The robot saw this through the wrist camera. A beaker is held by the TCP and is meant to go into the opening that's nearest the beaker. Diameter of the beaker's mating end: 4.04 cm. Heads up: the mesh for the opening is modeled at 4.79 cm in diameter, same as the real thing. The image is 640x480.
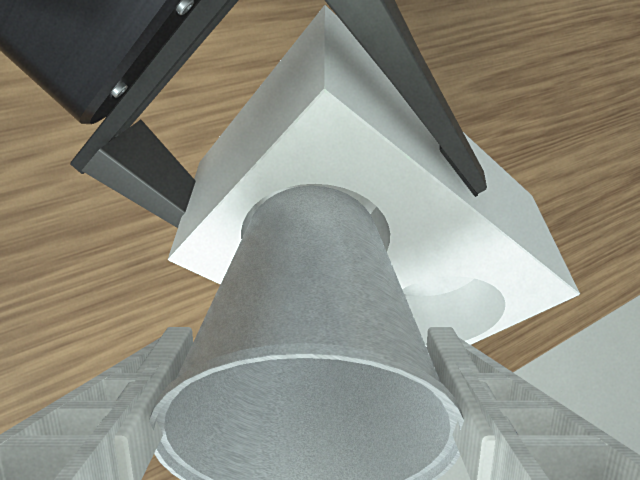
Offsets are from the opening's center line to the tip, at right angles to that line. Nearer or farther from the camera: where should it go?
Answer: farther

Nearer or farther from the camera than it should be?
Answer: nearer

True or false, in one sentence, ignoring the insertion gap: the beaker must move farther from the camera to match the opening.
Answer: True, it must move farther from the camera.

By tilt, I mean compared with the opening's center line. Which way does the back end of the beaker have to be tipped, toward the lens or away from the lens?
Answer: Away from the lens

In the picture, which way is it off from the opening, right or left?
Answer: left

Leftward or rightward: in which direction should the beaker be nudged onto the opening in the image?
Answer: Rightward
